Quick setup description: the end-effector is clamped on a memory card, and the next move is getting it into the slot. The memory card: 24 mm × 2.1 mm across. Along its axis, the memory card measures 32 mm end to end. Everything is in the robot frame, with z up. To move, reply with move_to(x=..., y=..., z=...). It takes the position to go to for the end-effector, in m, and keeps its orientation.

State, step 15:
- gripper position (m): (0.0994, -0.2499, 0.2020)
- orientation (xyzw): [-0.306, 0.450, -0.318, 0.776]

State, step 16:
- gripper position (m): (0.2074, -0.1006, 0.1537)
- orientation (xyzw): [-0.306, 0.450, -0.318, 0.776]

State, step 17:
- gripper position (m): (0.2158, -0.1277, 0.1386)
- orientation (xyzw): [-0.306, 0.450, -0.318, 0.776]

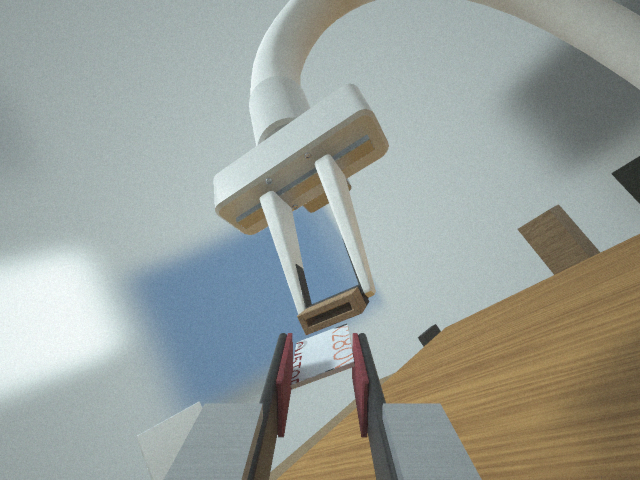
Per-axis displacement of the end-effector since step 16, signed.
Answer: (0.0084, -0.0271, -0.0151)
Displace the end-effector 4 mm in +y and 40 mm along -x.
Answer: move_to(x=0.1758, y=-0.1237, z=0.1386)
